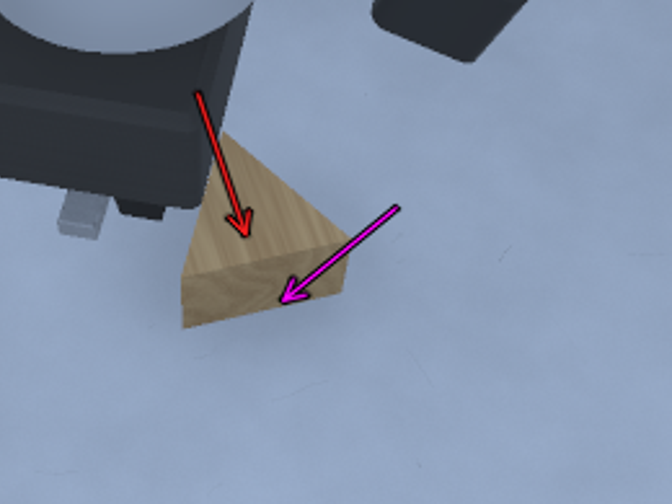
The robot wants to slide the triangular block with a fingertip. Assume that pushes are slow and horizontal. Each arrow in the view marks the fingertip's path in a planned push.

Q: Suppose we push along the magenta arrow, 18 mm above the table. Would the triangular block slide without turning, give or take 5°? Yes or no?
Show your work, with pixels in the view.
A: The push goes from (396, 208) to (283, 300).
In the view, it goes mostly left.
The center of mass is at (249, 241). Projected to the push's height, it's at (250, 237).
The push's line passes below the center of mass.
Pushing left, below the center of mass, turns it clockwise.
Answer: No
